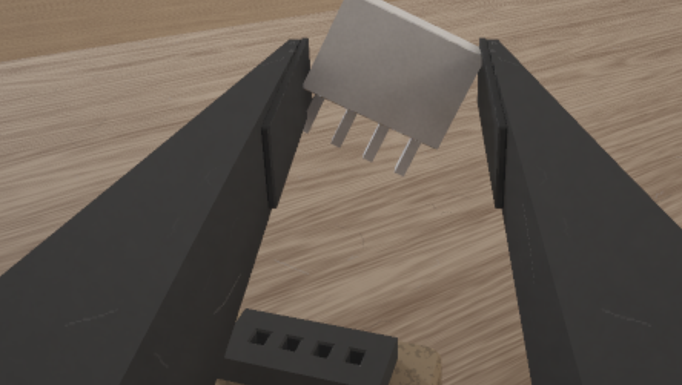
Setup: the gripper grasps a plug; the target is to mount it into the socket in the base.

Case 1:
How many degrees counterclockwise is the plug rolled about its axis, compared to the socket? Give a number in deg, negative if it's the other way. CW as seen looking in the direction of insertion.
14
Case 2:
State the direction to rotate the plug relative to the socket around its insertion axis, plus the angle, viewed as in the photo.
clockwise, 14°
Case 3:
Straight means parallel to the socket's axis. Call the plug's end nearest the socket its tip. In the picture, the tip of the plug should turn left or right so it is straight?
right
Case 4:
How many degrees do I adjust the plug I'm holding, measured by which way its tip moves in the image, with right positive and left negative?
26°
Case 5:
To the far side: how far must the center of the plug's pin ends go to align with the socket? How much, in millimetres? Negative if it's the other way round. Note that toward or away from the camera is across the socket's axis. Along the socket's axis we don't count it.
-7.6
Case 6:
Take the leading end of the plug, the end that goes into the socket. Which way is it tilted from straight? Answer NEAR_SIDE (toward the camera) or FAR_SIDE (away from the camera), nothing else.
NEAR_SIDE
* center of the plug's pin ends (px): (351, 151)
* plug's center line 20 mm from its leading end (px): (390, 75)
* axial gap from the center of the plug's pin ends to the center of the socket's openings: 46.4 mm
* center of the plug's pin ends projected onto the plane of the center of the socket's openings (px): (355, 318)
